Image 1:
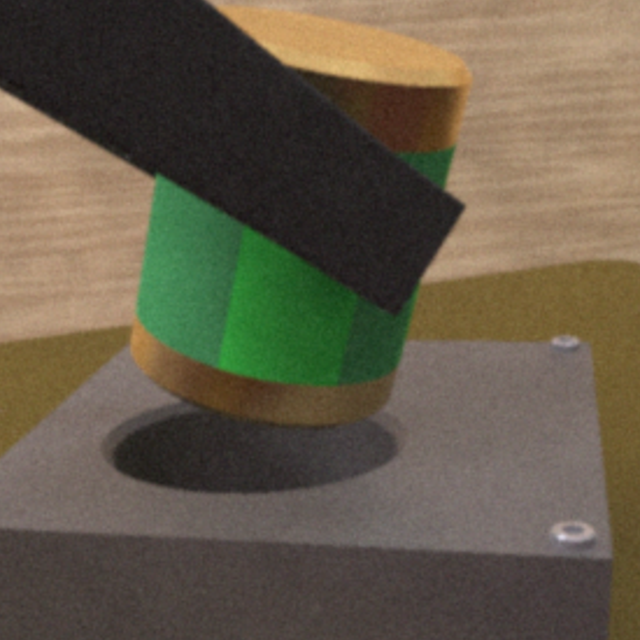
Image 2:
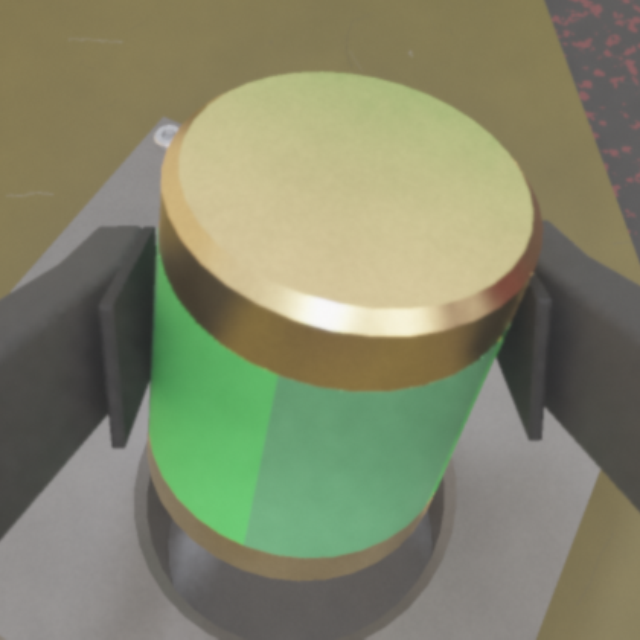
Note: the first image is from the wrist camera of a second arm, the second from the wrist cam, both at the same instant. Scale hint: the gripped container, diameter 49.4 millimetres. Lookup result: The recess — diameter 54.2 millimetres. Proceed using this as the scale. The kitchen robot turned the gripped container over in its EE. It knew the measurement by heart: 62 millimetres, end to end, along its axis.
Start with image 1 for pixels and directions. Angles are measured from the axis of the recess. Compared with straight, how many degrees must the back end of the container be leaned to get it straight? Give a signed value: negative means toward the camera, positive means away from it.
+6°
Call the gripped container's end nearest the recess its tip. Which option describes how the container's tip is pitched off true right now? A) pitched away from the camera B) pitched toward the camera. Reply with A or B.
A
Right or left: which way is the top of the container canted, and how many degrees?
Right, 13 degrees
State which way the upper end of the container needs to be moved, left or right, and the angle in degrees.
Left, 13 degrees
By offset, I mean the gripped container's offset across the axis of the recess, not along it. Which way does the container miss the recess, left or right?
right
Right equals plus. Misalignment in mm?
1.5 mm
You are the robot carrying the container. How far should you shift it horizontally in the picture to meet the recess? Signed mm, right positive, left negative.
-1.5 mm
